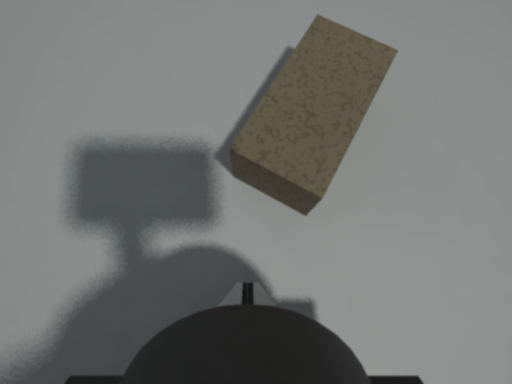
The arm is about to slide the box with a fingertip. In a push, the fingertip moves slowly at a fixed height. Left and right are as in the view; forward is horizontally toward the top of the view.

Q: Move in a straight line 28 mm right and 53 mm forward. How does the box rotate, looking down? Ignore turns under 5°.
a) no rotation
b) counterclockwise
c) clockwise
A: b
